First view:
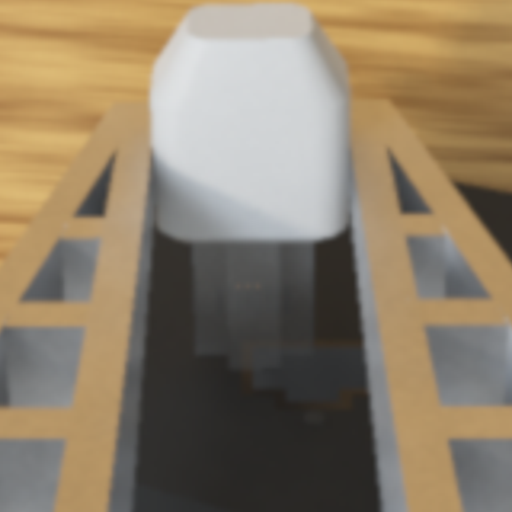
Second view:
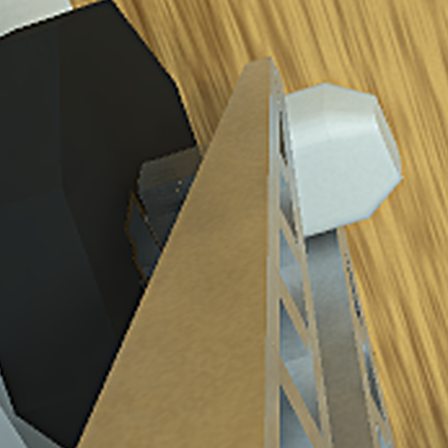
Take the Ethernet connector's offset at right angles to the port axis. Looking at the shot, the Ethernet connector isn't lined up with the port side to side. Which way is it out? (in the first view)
Left

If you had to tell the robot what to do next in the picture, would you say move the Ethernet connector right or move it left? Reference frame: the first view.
I'd say move it right.
